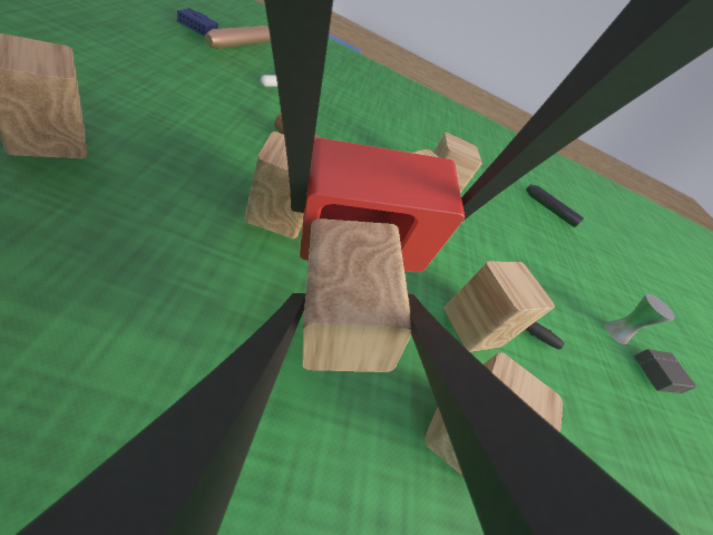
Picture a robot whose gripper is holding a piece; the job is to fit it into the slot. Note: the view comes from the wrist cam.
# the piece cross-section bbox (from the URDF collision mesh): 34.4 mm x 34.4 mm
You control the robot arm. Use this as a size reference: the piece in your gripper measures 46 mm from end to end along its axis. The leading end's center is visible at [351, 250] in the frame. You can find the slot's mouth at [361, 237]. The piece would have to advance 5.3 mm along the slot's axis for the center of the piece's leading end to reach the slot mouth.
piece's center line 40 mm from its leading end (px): [353, 335]
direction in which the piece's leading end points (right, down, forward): [-0.02, -0.77, 0.63]
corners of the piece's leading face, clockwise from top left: [311, 217], [400, 224], [384, 277], [309, 273]

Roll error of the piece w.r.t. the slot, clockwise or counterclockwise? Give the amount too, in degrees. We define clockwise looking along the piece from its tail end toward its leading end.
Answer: counterclockwise, 5°

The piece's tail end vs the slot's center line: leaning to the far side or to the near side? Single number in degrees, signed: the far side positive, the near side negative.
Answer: -10

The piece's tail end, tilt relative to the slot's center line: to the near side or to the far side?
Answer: near side

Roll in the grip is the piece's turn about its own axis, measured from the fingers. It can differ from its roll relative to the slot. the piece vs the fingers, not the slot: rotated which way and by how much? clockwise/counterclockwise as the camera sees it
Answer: clockwise, 6°

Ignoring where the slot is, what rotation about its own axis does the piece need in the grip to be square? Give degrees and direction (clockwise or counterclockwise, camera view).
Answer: 6° counterclockwise
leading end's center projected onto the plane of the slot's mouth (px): [351, 240]
